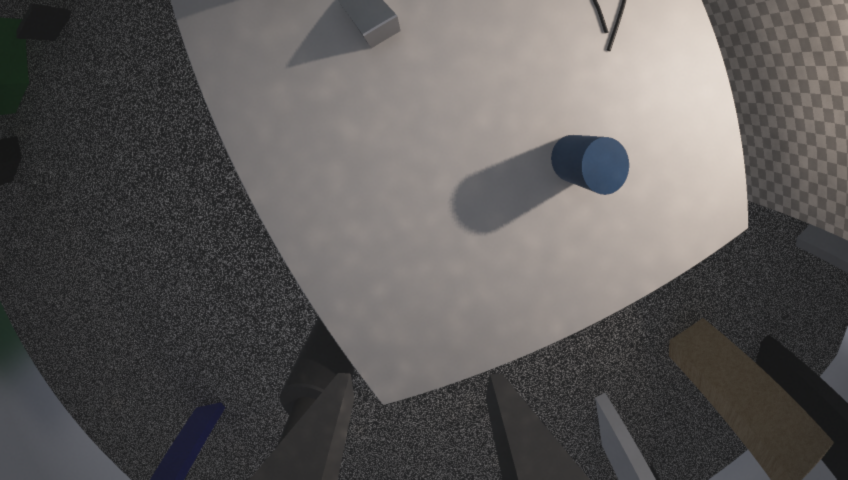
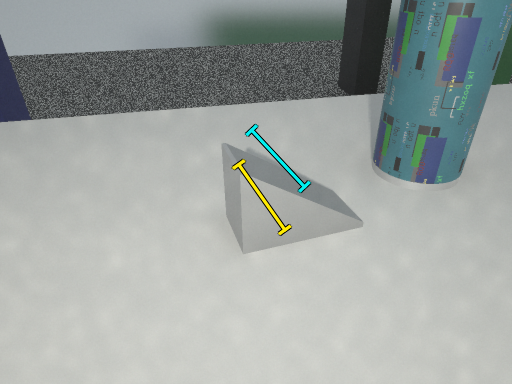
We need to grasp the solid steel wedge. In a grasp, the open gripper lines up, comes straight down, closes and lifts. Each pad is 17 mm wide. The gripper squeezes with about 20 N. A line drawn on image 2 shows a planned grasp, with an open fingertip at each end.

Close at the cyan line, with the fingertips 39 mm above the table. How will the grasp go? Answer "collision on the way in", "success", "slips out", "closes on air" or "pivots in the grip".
closes on air
